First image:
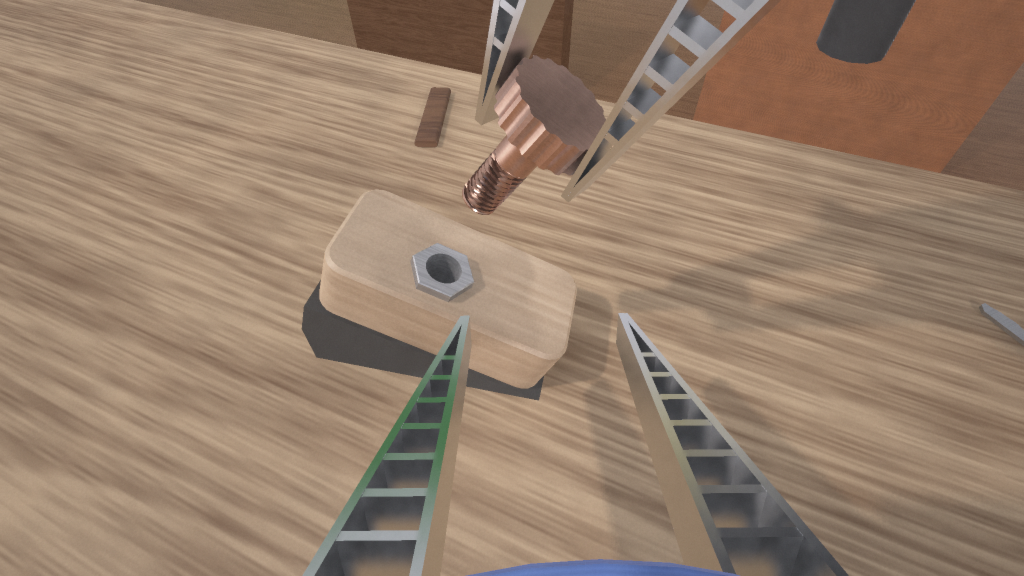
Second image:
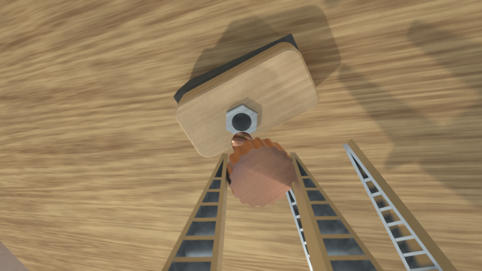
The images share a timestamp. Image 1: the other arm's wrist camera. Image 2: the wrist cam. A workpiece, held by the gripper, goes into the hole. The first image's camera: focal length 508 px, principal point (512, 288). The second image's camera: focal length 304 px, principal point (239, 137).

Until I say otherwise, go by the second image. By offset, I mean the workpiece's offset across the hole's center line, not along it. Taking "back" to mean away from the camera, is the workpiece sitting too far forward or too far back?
too far forward

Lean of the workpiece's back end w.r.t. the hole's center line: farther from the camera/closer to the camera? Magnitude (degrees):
4° closer

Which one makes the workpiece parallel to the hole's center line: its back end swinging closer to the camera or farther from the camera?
farther
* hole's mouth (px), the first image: (444, 268)
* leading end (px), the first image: (478, 199)
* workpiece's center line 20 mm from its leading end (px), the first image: (514, 158)
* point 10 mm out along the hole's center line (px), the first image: (451, 250)
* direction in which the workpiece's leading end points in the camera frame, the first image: [-0.55, 0.43, 0.72]
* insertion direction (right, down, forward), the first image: [-0.36, 0.56, 0.75]
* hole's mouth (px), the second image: (241, 122)
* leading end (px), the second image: (241, 141)
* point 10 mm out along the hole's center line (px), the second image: (241, 128)
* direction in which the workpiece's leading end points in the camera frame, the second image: [-0.21, -0.35, 0.91]
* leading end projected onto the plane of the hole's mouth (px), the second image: (241, 118)
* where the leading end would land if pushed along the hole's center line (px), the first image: (448, 265)

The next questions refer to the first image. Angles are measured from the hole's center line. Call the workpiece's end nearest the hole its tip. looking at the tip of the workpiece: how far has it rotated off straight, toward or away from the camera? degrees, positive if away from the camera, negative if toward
+2°

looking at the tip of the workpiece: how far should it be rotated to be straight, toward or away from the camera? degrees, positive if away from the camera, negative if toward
-2°
